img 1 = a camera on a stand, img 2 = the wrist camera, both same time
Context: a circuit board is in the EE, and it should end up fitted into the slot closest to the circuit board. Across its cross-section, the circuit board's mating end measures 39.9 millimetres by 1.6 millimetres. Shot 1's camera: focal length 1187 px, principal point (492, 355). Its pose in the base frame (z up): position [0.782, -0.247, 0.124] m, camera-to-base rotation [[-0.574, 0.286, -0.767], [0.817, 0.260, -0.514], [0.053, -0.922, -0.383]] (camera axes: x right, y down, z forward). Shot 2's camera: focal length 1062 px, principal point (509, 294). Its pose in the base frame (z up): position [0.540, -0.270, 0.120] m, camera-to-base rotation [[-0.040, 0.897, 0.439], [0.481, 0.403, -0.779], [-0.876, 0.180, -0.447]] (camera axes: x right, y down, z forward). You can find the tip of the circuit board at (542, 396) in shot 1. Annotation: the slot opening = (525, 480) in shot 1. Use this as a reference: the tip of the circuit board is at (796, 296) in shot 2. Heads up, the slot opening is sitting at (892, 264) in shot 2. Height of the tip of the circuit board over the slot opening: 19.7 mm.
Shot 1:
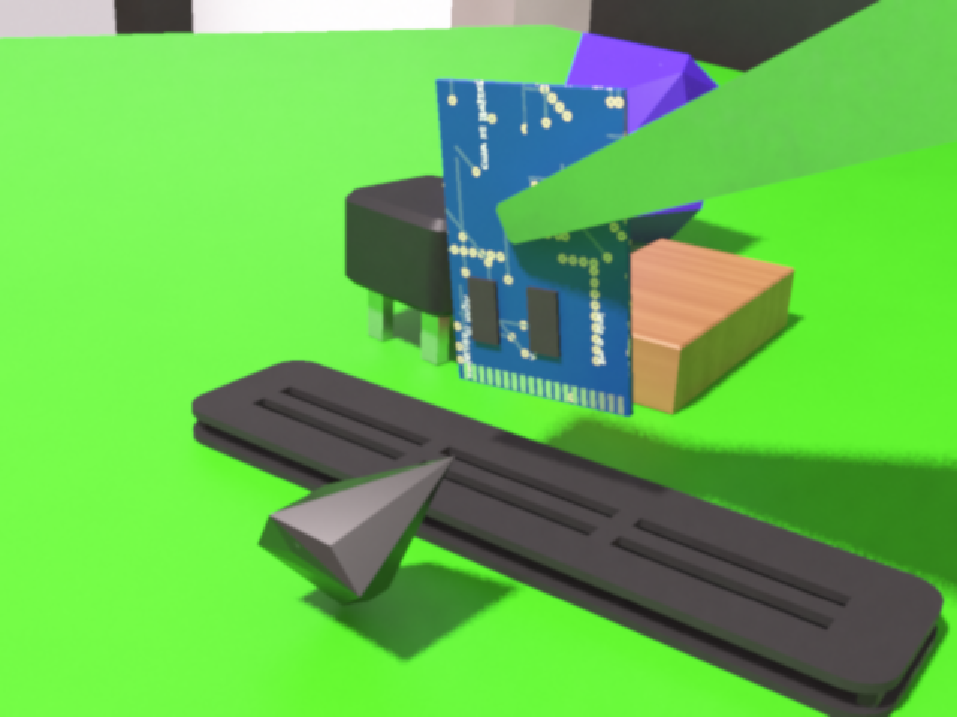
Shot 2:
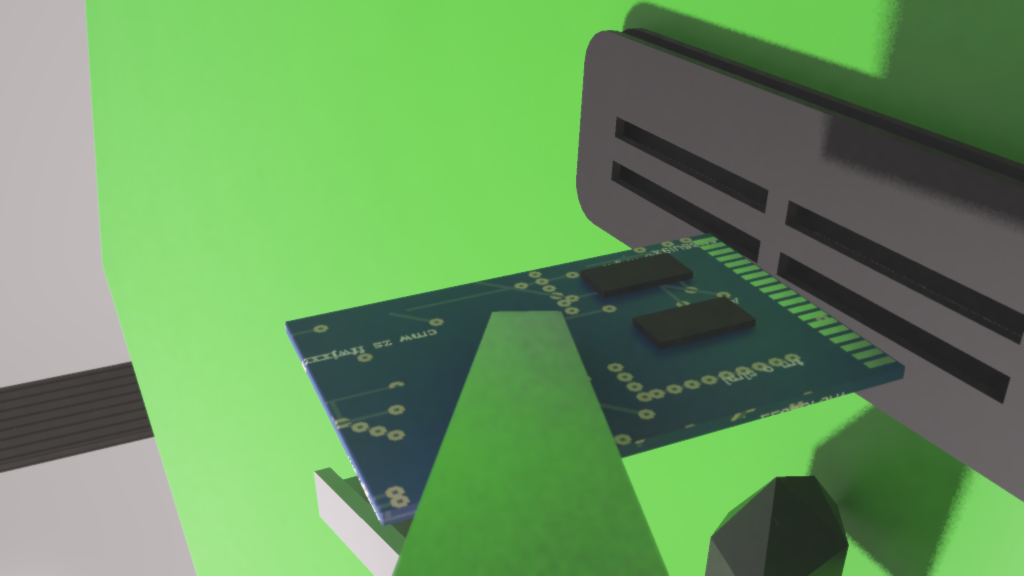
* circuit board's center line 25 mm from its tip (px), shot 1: (536, 276)
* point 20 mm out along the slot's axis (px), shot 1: (532, 391)
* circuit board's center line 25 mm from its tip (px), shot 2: (623, 338)
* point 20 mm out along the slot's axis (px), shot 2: (781, 290)
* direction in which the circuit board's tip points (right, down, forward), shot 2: [0.92, -0.20, 0.34]
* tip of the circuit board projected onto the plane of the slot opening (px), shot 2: (905, 270)
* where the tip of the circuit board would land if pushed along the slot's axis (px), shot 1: (535, 483)

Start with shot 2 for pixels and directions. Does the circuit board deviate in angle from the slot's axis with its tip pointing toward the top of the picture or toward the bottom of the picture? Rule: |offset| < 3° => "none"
none

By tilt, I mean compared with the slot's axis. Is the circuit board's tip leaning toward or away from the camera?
It's leaning toward the camera.

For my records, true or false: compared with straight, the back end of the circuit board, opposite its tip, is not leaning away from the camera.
False

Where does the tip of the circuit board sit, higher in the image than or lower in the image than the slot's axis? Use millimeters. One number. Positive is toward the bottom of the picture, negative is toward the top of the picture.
1.2

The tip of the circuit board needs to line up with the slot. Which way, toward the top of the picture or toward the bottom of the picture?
up

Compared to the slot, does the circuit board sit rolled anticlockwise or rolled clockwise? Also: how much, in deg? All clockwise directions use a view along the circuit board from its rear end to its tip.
0°

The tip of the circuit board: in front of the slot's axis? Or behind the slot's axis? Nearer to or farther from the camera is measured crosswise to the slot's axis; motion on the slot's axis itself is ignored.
in front
